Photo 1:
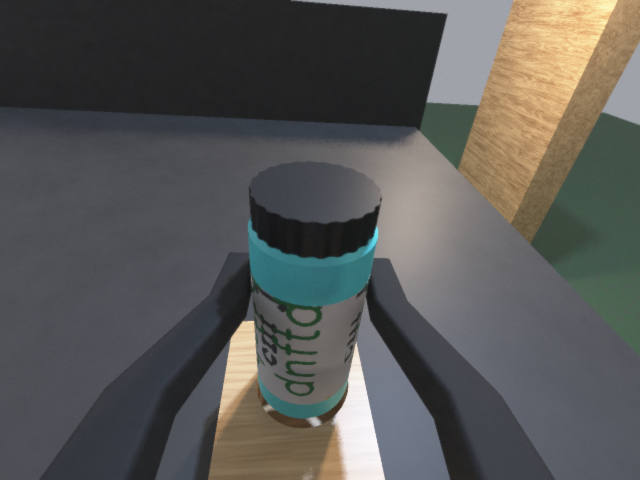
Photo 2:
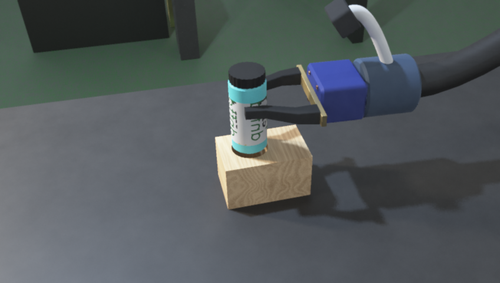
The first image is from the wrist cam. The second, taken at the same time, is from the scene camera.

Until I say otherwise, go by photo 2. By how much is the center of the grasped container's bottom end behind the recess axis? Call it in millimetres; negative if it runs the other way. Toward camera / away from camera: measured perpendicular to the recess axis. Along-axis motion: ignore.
0.0

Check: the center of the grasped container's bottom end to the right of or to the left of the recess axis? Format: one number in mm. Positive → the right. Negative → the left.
-0.1

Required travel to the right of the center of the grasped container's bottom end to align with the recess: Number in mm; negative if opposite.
0.1

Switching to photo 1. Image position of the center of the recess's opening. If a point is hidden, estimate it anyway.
(302,379)

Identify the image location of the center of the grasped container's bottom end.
(303,374)

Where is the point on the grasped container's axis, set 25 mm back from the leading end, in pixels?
(305,342)

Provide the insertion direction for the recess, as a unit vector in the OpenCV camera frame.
[-0.07, 0.82, 0.57]

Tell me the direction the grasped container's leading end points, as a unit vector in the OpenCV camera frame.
[-0.07, 0.82, 0.57]

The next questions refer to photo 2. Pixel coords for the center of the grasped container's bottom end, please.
(249,143)

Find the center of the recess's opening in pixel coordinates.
(249,146)

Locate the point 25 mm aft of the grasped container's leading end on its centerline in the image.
(248,127)

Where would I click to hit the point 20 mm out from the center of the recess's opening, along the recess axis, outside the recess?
(249,133)

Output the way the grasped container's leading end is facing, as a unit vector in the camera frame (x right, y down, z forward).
[0.02, 0.80, 0.60]

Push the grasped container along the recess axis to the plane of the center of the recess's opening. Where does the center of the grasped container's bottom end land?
(249,146)

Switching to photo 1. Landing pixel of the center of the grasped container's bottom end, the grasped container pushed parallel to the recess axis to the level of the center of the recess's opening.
(302,379)
